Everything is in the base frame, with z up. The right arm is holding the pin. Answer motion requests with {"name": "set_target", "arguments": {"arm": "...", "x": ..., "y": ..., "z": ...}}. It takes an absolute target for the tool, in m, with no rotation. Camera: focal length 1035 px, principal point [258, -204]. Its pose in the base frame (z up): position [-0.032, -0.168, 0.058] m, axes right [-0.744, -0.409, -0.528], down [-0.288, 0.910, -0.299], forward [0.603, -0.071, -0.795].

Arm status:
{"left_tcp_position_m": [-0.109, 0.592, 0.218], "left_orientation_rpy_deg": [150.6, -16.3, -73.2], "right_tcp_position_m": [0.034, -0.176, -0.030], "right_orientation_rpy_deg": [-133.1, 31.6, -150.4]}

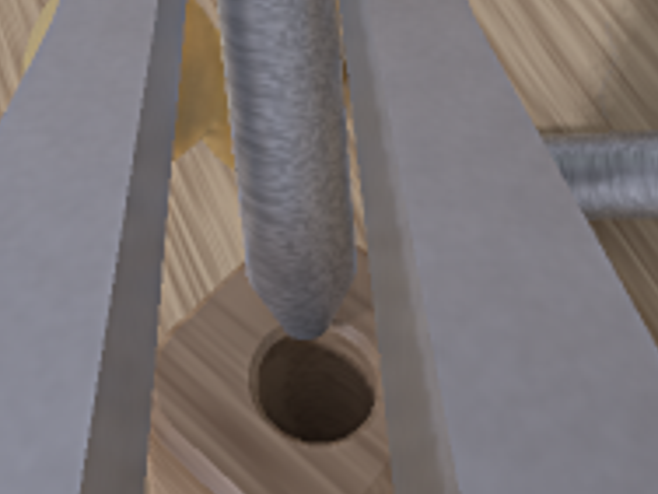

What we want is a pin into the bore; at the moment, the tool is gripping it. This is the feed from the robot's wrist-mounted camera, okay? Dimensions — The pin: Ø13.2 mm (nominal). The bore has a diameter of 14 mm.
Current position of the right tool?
[0.034, -0.176, -0.030]
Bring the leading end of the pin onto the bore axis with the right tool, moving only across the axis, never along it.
{"name": "set_target", "arguments": {"arm": "right", "x": 0.029, "y": -0.173, "z": -0.026}}
